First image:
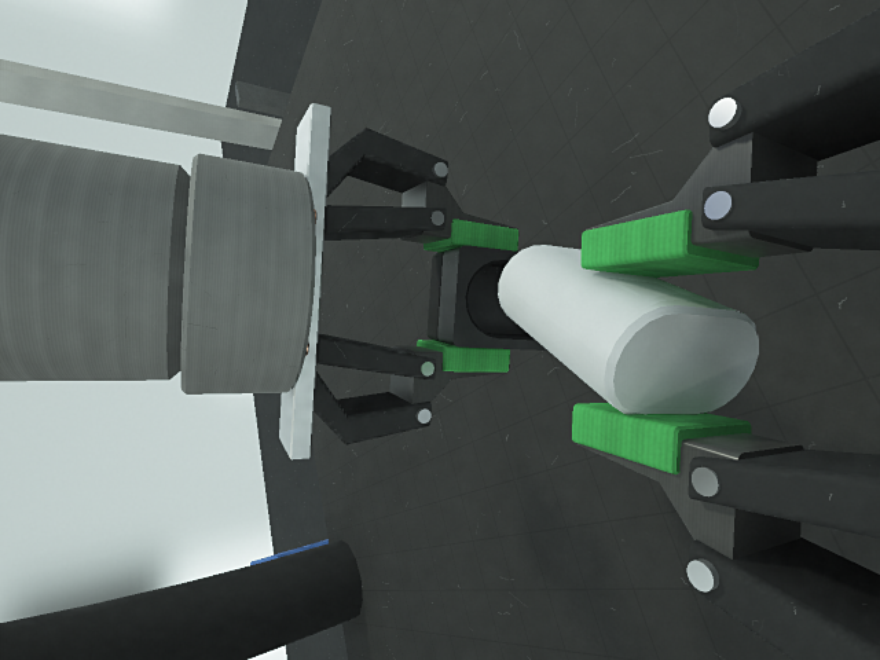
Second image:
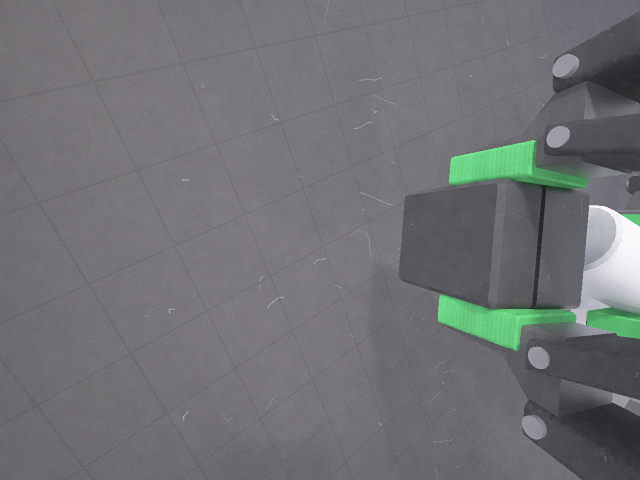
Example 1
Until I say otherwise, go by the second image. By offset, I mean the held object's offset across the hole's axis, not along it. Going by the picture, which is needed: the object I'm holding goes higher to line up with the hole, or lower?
lower

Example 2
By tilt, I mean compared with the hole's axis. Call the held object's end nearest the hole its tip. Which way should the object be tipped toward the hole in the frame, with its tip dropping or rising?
dropping

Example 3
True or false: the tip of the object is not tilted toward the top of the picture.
False
